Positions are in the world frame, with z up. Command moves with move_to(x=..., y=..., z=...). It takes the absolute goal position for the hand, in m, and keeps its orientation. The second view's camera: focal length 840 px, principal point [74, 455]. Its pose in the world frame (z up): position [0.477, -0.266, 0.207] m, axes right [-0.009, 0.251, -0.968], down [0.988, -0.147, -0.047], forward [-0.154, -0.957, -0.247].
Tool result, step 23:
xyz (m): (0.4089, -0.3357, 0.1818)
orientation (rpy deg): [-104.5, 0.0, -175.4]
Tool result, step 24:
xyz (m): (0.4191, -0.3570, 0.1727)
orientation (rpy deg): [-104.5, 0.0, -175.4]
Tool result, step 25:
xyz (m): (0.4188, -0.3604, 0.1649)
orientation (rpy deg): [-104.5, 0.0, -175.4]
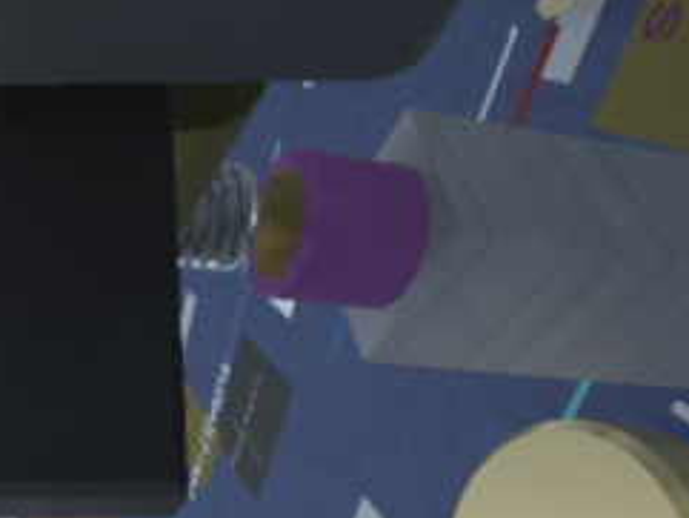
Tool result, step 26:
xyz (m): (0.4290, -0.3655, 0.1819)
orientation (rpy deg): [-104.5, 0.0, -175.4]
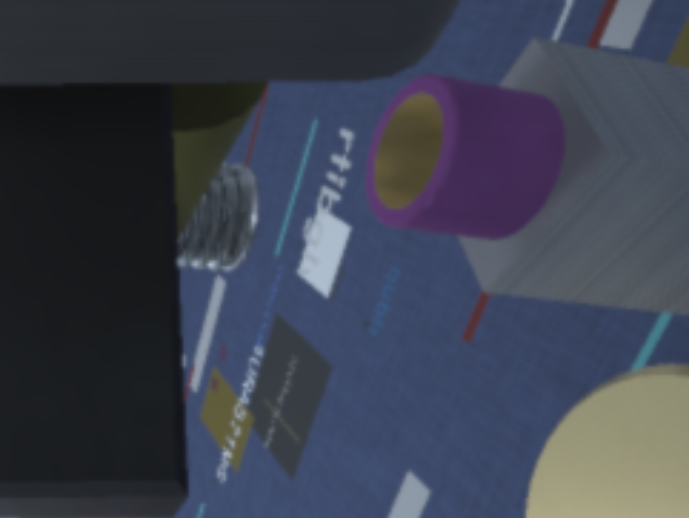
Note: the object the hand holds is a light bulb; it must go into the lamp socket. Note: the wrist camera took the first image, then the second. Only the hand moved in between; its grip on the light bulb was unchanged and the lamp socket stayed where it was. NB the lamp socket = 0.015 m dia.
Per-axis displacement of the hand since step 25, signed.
(0.0102, -0.0051, 0.0170)
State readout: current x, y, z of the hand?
(0.4290, -0.3655, 0.1819)
